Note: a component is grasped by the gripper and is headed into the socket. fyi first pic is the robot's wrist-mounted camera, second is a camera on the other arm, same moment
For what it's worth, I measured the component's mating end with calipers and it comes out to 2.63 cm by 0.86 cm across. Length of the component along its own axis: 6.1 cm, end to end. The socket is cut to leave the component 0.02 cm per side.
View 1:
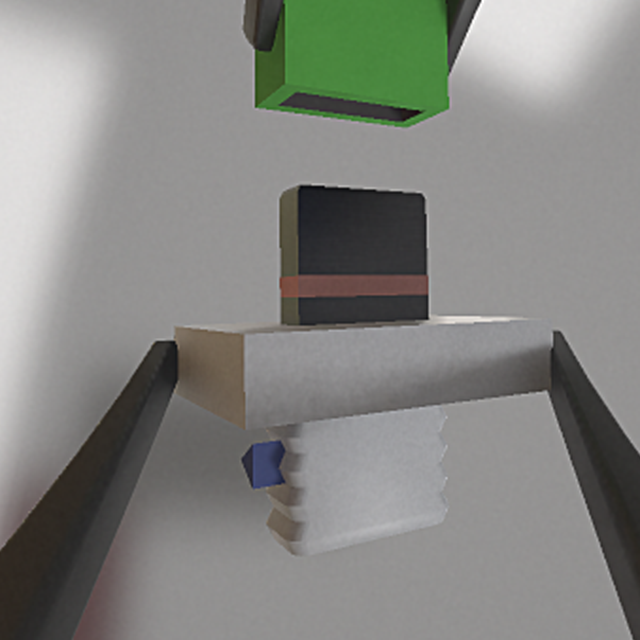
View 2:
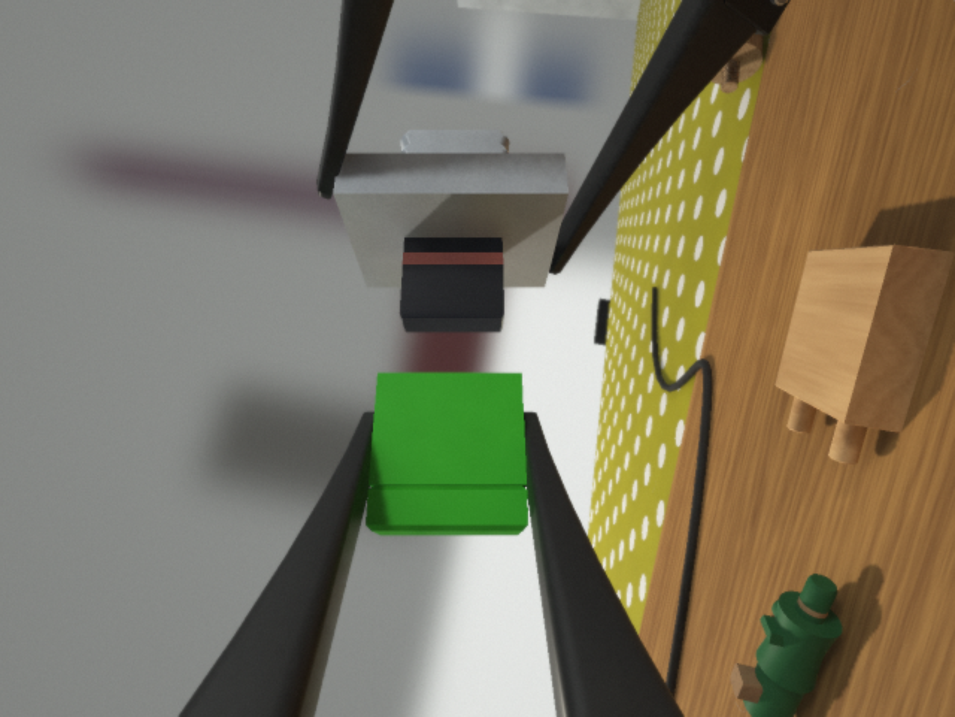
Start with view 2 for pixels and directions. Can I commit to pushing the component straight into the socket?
Yes. It's lined up and straight, so push it straight in.
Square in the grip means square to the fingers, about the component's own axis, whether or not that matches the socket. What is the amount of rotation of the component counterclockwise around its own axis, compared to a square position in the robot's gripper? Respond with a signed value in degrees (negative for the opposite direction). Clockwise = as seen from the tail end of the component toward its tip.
-30
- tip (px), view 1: (354, 192)
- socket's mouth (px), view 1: (353, 108)
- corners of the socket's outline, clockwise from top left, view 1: (277, 105), (296, 91), (425, 111), (401, 122)
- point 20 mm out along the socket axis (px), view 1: (355, 213)
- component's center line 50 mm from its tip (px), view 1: (359, 465)
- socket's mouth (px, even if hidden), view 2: (450, 384)
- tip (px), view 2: (452, 325)
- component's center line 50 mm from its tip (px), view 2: (454, 174)
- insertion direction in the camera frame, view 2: [0.00, 0.91, -0.41]
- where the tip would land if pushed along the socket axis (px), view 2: (451, 384)
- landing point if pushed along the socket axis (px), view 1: (352, 108)
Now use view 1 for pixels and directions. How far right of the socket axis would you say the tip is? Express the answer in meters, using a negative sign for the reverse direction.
-0.0002
